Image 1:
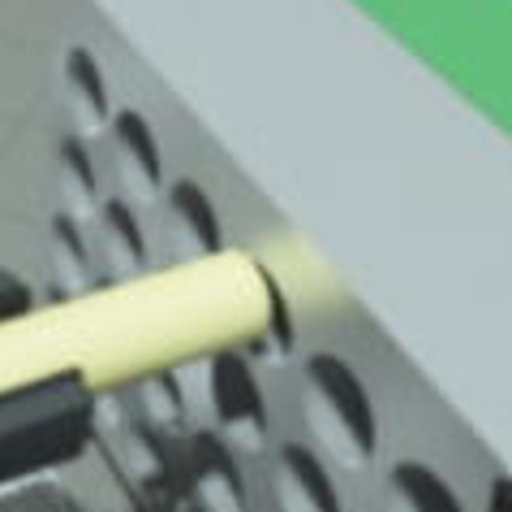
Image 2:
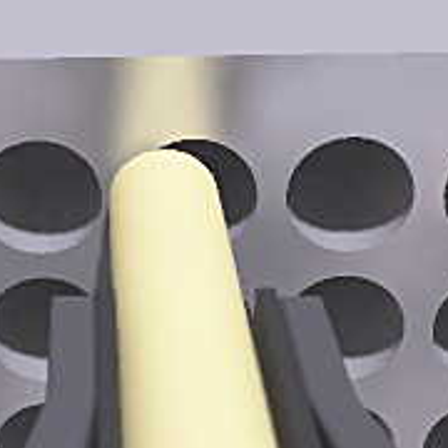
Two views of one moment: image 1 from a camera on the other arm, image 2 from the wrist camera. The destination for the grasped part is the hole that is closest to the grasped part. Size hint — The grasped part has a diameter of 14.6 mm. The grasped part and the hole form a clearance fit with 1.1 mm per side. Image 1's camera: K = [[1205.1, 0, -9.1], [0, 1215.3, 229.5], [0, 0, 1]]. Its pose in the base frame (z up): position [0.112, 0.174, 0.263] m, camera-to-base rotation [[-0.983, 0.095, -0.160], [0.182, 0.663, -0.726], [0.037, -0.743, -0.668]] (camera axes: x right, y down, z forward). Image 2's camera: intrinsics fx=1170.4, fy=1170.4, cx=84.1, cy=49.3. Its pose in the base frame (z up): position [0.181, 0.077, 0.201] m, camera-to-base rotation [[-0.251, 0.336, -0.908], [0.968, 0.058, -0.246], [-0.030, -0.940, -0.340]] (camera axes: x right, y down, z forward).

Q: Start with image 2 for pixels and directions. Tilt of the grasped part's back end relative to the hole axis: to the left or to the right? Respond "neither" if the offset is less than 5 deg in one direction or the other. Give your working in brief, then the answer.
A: Tip at [163, 199]
30 mm back along its center line: [180, 327]
If it were straight, that would be at [170, 326]
The difference has a component of 10.4 px to the right
At about 9.17 px/mm, that's 10.4 / 9.17 = 1.1 mm
Its back end leans asin(1.1 / 30) = 2° that way, so its tip points to the left
=> neither
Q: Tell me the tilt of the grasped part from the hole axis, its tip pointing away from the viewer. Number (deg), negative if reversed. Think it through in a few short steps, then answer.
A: Tip at [163, 199]
30 mm back along its center line: [180, 327]
If it were straight, that would be at [170, 326]
The difference has a component of 1.8 px away from the viewer
At about 7.88 px/mm, that's 1.8 / 7.88 = 0.2 mm
Its back end leans asin(0.2 / 30) = 0° that way
=> 0
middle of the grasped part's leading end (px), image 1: [242, 296]
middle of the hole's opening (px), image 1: [259, 312]
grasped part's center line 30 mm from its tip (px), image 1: [74, 352]
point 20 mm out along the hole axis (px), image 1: [147, 346]
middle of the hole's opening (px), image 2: [193, 196]
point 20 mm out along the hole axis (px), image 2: [202, 274]
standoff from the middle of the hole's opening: 0.7 mm
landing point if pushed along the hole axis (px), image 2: [163, 197]
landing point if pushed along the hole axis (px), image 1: [245, 295]
